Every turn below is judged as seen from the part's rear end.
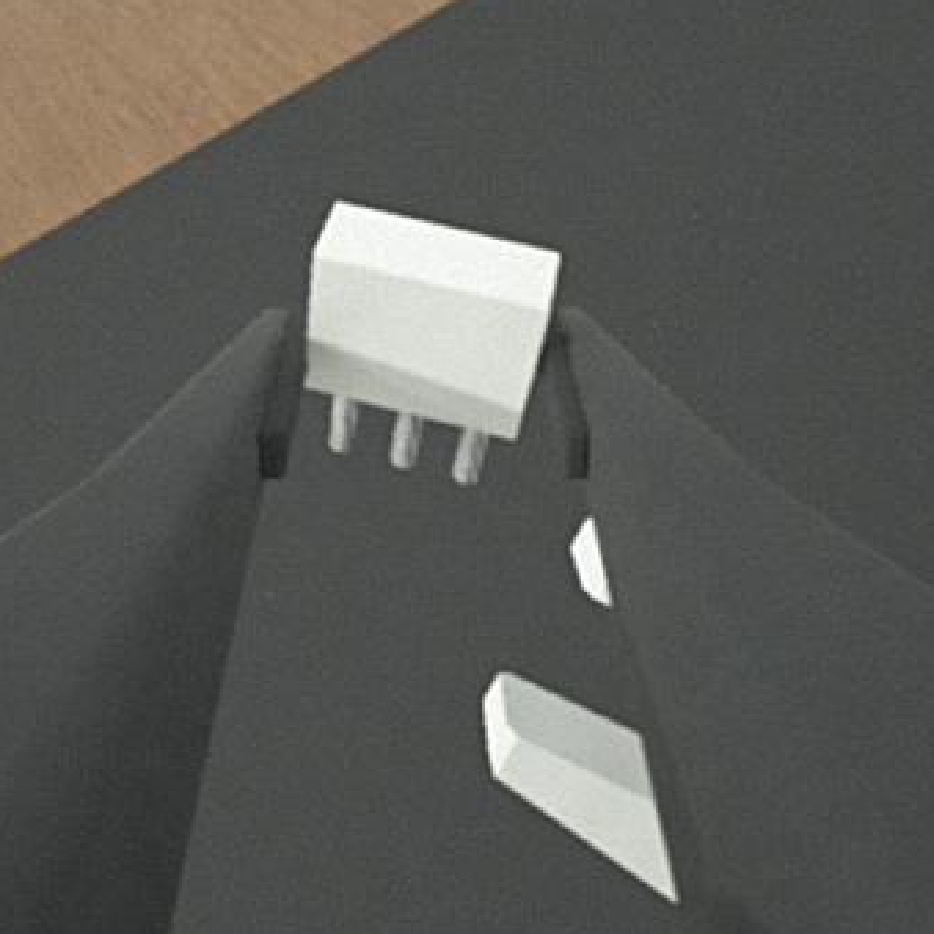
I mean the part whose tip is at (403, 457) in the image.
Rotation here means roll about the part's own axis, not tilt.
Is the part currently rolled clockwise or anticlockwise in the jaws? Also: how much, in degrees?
Clockwise, 12°
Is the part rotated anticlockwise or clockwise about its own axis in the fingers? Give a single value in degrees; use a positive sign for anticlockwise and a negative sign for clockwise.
-12
